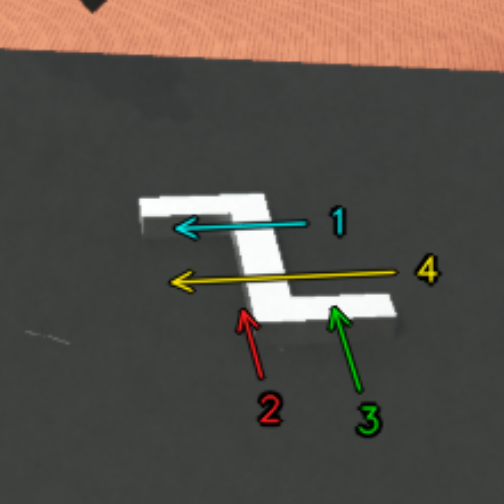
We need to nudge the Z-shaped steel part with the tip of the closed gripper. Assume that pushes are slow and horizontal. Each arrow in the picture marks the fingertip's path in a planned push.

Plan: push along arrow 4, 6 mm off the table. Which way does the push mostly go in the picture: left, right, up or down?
left

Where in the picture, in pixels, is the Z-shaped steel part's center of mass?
[259, 264]

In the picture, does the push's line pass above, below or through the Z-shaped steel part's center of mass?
Below it

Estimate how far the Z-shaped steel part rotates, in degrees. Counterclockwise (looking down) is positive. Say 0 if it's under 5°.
-22
